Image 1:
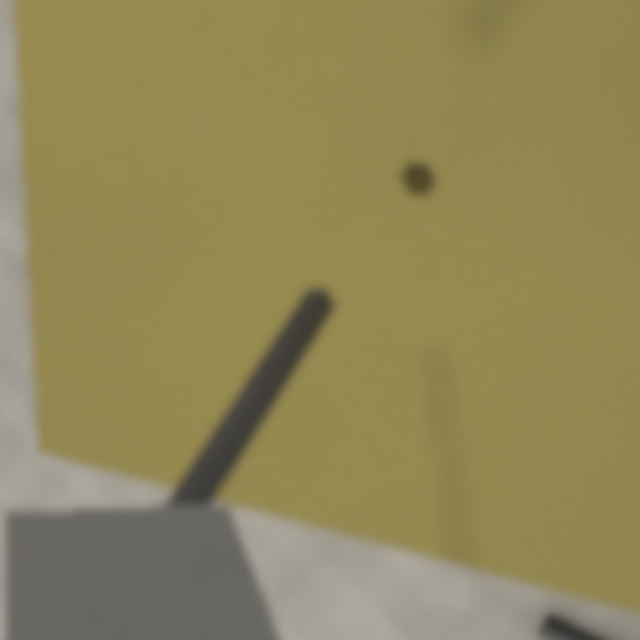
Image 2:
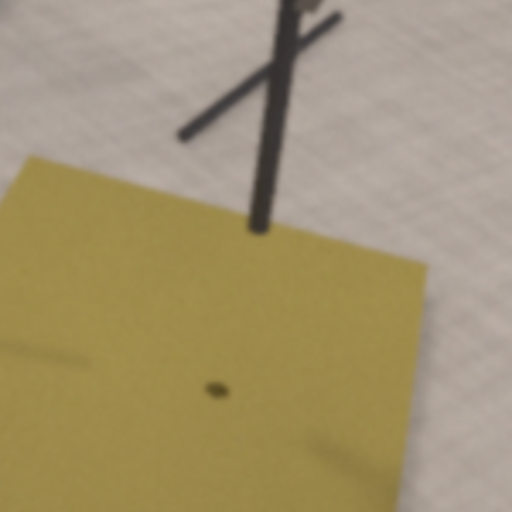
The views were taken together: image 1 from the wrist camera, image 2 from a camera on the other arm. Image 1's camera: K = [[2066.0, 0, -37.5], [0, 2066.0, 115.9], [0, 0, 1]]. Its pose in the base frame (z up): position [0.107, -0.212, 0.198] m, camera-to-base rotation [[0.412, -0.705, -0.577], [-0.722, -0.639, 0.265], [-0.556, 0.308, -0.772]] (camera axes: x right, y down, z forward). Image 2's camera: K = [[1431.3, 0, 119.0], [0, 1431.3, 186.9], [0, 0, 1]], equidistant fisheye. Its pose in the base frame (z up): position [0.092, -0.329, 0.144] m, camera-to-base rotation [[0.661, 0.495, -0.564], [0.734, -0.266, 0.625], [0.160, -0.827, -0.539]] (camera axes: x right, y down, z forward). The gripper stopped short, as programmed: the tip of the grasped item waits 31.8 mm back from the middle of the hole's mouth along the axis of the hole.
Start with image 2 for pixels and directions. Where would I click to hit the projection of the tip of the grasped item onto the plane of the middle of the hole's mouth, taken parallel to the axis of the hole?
x=211, y=403

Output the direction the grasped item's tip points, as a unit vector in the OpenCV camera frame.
[-0.05, 0.77, 0.63]

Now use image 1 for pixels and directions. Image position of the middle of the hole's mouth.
x=418, y=179

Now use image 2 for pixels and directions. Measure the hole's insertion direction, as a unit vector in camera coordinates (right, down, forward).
[-0.16, 0.83, 0.54]

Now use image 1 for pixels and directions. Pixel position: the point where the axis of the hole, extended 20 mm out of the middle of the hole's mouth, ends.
x=338, y=247

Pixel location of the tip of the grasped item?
x=318, y=301

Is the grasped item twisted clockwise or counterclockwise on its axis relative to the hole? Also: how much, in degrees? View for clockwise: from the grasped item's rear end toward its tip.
Can't tell exactly from this view: probably between 28° clockwise and 10° counterclockwise. I'd look again from closer, or from another side.

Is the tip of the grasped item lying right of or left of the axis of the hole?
Right

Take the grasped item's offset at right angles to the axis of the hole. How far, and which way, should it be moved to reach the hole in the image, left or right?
3 mm left

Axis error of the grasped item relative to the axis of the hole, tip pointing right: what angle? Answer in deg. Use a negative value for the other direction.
-8

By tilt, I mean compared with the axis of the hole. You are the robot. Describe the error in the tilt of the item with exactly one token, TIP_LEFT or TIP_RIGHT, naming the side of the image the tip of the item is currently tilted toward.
TIP_LEFT

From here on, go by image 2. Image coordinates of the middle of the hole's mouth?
x=217, y=390

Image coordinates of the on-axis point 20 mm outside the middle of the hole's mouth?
x=245, y=285

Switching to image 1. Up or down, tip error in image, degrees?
Up 4°

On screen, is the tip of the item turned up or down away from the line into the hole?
up

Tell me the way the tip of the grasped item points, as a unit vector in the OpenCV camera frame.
[0.44, -0.39, 0.81]

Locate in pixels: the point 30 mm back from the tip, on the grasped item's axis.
x=206, y=476

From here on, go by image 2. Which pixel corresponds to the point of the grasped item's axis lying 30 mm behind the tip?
x=285, y=43

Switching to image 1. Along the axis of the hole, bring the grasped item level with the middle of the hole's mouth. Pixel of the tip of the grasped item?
x=448, y=186

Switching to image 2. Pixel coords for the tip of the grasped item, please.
x=258, y=229

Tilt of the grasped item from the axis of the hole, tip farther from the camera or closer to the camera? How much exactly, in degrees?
Farther, 7°

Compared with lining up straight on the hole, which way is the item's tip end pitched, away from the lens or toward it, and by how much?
Away from the lens, 7°
